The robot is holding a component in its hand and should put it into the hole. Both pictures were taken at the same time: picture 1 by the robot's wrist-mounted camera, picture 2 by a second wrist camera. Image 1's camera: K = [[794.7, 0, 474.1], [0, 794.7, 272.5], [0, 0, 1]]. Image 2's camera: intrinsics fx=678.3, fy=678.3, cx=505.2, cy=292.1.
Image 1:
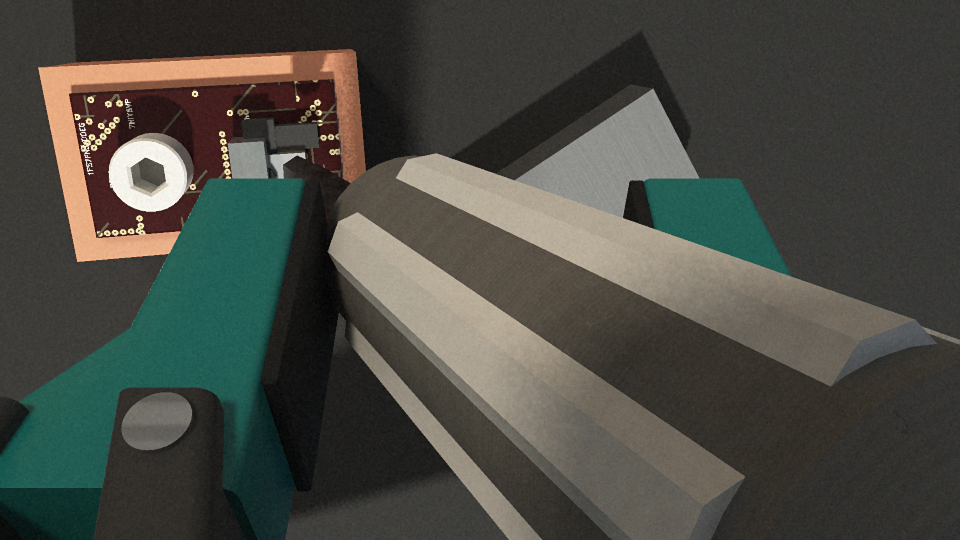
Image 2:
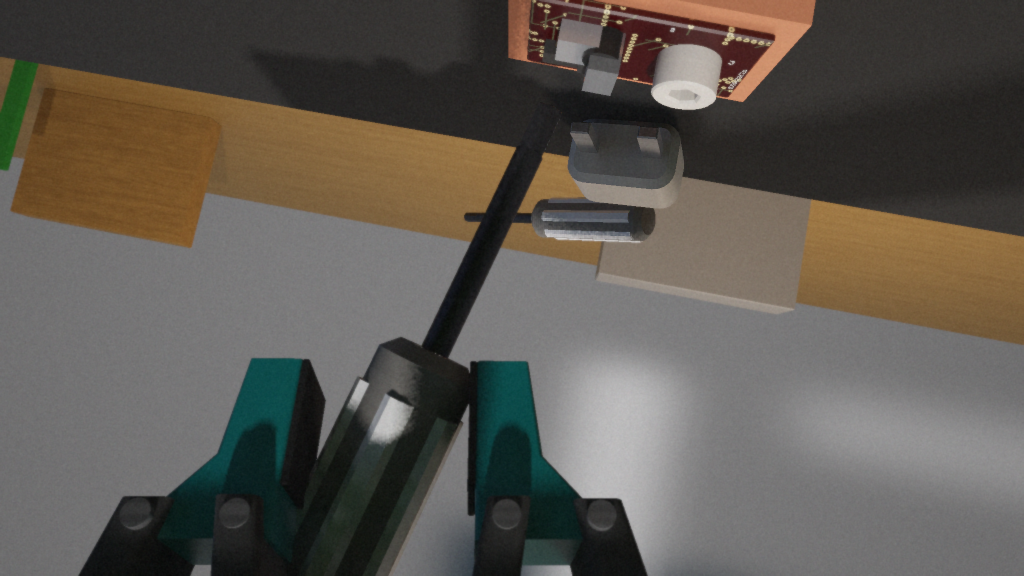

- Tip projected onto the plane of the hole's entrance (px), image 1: [299, 164]
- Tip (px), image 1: [297, 171]
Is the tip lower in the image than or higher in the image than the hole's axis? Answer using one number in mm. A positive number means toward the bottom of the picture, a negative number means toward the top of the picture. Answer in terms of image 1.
-1.2
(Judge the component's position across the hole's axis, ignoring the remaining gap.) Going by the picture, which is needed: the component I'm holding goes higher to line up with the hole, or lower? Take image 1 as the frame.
lower
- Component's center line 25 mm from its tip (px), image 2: [497, 220]
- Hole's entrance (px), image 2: [682, 97]
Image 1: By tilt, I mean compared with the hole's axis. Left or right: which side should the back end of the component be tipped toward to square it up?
Left
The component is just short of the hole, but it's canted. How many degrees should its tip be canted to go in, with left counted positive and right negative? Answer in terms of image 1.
-13.9°
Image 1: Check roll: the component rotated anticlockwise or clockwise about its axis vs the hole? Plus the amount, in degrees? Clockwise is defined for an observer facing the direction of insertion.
Clockwise, 2.4 degrees
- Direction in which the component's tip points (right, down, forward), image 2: [0.42, -0.90, 0.10]
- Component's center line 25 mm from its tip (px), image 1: [336, 198]
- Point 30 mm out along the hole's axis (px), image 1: [102, 214]
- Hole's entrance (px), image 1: [147, 175]
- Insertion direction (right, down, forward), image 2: [0.19, -0.98, 0.11]
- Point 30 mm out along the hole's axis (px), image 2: [657, 241]
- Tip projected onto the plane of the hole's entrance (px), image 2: [557, 73]
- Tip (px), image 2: [550, 109]
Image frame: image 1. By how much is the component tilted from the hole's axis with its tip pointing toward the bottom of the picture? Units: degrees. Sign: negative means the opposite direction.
0.5
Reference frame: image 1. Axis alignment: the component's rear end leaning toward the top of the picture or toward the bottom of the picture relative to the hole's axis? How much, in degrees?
Up, 0.5 degrees
